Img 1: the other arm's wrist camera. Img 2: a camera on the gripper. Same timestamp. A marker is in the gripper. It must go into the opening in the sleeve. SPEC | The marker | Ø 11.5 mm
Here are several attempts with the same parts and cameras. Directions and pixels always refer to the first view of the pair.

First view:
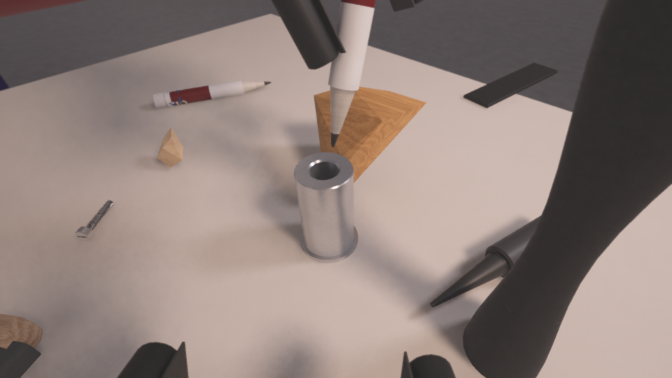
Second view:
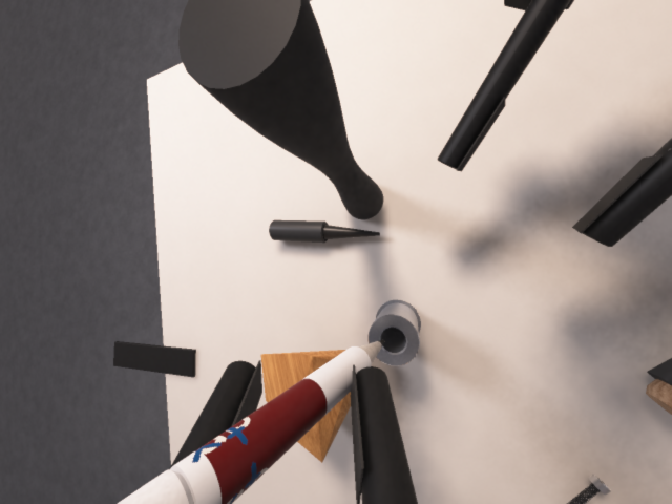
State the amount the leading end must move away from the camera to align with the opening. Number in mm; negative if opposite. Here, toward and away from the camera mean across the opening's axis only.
+1

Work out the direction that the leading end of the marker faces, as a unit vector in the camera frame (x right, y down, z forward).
[-0.17, 0.88, 0.45]

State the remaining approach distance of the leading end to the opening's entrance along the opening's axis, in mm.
12 mm

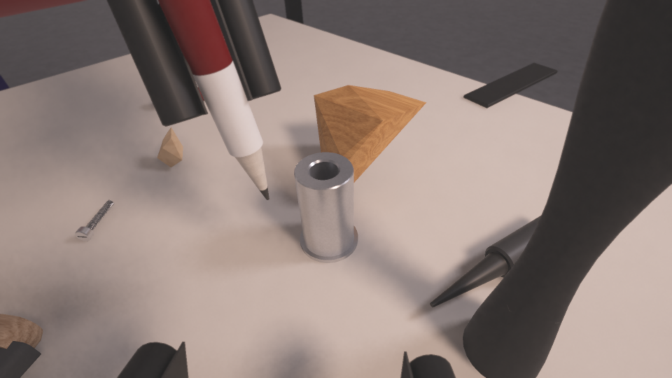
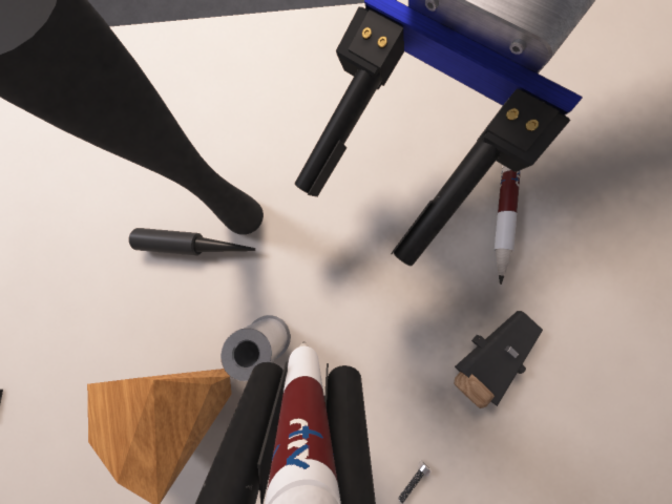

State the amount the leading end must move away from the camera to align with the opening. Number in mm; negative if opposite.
+18

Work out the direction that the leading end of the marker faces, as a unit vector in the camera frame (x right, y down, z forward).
[0.18, 0.74, 0.65]

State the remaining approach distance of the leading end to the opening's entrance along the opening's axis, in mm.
4 mm
